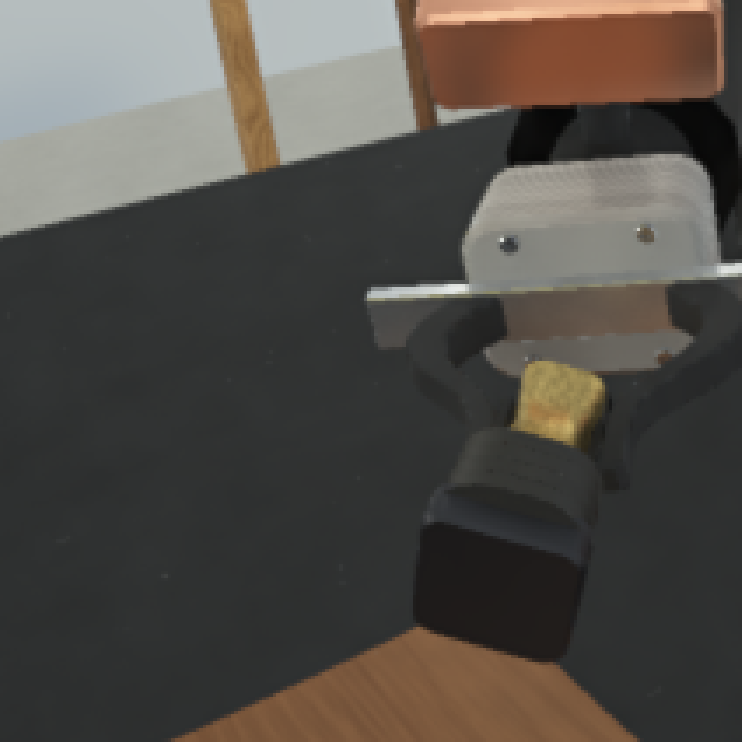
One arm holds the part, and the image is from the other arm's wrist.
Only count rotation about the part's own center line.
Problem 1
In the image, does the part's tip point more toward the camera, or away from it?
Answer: toward
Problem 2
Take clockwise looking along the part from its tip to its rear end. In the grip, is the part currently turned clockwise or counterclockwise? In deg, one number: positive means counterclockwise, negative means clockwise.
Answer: -19
